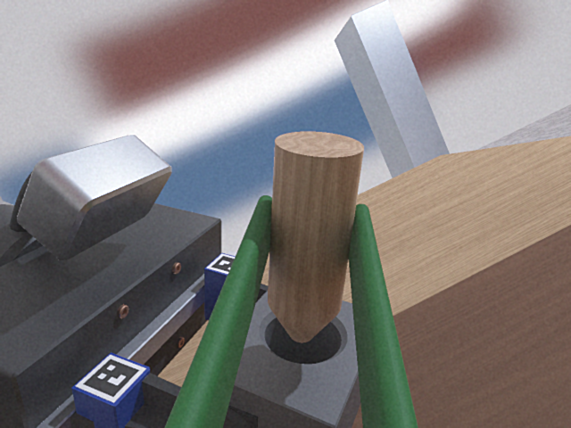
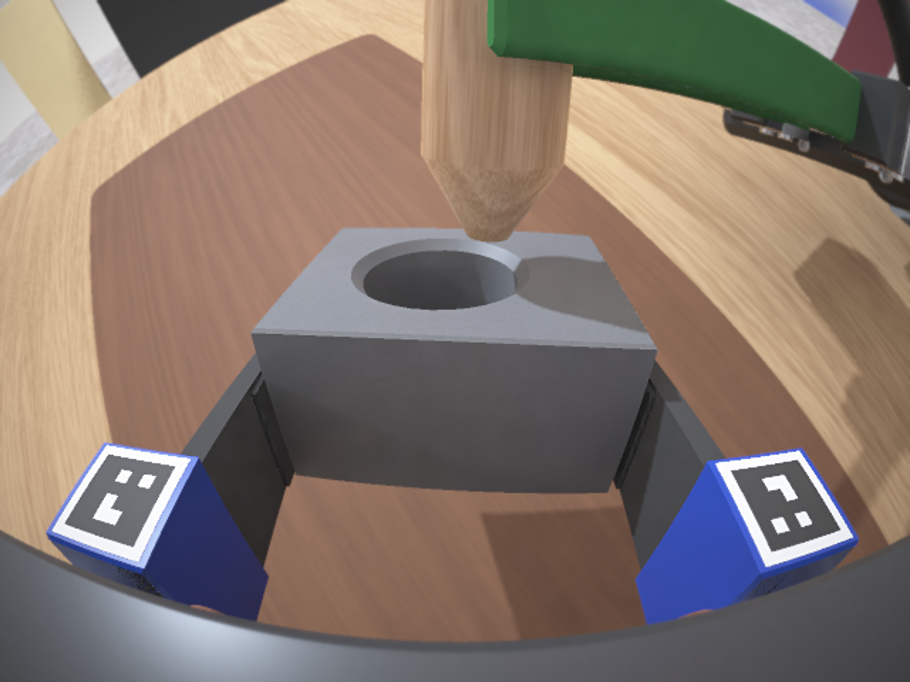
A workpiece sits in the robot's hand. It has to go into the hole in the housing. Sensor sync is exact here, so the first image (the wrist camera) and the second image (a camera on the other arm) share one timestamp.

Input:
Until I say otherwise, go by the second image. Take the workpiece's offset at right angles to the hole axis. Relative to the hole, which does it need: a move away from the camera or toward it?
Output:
toward
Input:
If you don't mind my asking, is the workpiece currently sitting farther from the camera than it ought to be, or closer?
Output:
farther
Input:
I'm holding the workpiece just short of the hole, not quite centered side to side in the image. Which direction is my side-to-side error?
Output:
Rightward.
